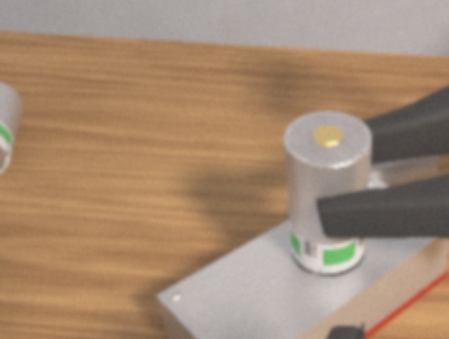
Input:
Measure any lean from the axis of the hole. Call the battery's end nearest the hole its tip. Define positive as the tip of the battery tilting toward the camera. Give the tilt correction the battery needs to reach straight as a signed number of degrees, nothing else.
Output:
5
